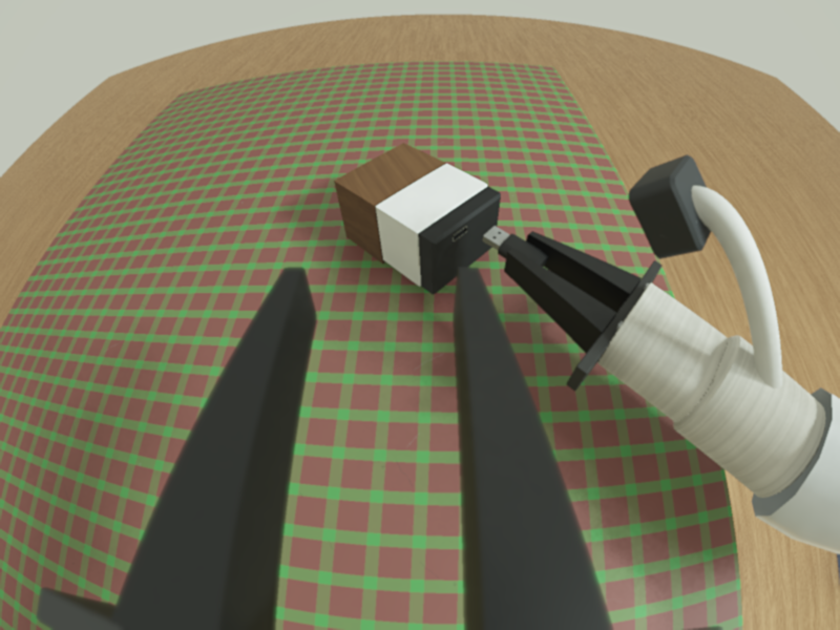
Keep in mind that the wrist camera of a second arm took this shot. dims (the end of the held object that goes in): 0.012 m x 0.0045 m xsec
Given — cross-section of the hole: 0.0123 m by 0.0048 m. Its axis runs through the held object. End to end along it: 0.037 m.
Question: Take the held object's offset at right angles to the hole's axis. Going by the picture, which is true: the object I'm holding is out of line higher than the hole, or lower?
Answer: higher
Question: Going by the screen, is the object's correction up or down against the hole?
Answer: The correction is down on the screen.
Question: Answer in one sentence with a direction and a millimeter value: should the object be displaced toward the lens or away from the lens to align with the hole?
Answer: It should be displaced 7.6 mm away from the lens.
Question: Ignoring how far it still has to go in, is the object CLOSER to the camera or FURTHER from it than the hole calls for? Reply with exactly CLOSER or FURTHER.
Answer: CLOSER
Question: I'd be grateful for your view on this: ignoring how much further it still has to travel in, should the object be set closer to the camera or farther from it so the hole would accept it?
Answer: farther
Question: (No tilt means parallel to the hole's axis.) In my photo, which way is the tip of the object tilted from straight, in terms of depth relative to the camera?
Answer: Toward the camera
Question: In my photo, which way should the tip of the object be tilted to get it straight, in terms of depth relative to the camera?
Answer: Away from the camera
